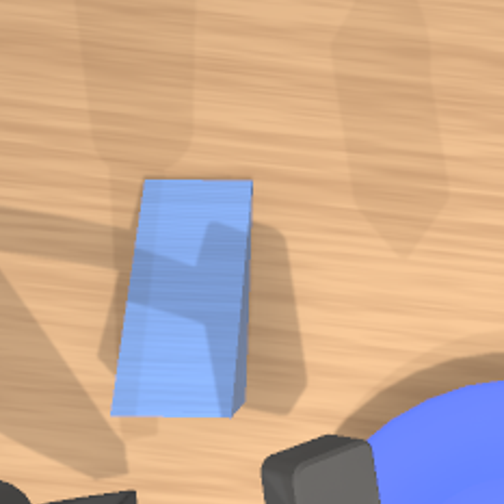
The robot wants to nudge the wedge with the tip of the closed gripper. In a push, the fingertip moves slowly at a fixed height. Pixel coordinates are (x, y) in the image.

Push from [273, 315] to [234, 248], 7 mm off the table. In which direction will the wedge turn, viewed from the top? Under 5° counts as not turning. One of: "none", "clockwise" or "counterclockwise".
counterclockwise
